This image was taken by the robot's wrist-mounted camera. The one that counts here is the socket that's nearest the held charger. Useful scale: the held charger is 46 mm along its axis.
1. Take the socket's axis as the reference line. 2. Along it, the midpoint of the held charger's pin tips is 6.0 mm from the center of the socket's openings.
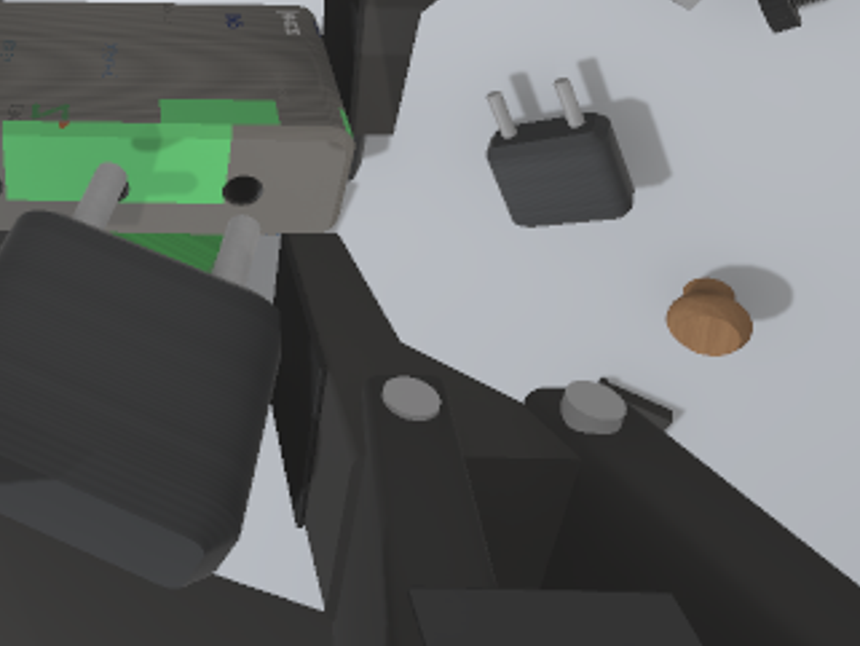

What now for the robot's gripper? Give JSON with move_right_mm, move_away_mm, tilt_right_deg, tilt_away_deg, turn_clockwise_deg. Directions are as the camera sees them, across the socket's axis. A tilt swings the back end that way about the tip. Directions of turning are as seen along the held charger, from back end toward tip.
{"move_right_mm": -0.3, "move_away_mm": 4.1, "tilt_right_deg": 18, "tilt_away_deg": 1, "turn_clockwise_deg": -12}
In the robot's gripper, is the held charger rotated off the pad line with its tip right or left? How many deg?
Right, 18°
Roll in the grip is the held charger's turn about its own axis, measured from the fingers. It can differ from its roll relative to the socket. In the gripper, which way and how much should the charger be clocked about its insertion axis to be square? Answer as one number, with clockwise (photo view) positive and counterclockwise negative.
-11°
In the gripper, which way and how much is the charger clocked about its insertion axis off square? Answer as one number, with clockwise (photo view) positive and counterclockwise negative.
11°
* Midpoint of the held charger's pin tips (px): (178, 198)
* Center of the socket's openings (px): (175, 189)
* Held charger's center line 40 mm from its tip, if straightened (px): (197, 474)
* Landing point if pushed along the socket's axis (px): (176, 168)
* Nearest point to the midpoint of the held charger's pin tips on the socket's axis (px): (177, 219)
